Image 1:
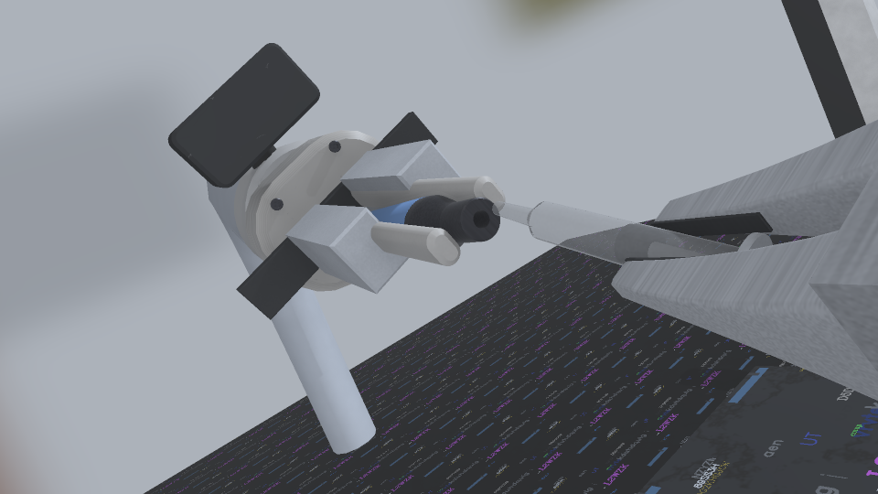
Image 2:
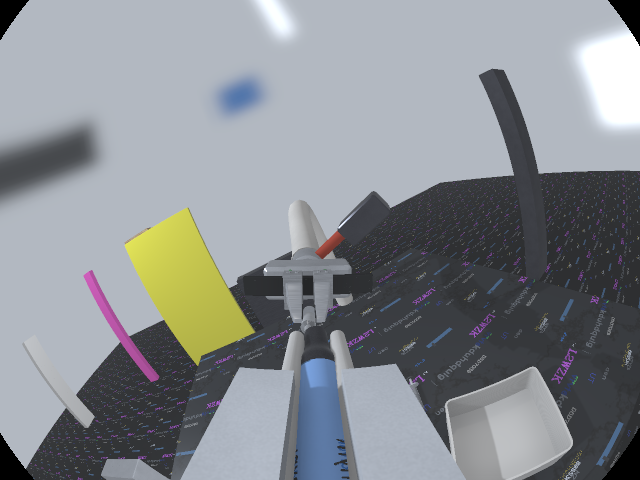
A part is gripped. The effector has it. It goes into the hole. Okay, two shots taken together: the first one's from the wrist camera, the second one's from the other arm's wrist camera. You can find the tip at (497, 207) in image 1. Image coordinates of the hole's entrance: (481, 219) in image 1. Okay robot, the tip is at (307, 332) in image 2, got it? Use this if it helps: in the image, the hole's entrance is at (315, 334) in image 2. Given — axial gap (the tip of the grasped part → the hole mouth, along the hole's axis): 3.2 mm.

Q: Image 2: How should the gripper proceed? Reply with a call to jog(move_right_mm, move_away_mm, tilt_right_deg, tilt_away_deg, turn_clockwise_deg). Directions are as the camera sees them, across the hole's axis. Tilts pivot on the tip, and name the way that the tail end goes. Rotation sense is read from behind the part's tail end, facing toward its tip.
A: jog(3.9, -0.2, -1, -21, 0)
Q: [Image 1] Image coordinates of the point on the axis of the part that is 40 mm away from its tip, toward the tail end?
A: (633, 245)
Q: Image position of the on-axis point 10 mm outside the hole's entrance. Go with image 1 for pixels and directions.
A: (500, 216)
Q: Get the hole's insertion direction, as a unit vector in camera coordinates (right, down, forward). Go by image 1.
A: [-0.39, 0.05, 0.92]
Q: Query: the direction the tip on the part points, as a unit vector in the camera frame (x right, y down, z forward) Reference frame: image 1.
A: [-0.59, -0.22, 0.78]
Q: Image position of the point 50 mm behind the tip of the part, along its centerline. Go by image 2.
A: (309, 319)
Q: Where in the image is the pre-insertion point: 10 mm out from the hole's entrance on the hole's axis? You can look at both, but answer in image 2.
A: (314, 325)
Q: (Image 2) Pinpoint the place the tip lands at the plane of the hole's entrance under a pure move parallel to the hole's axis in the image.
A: (307, 335)
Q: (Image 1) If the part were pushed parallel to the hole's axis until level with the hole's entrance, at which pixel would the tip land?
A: (491, 209)
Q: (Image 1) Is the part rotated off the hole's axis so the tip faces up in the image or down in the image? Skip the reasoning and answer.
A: Up
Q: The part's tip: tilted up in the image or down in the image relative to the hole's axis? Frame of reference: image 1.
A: Up
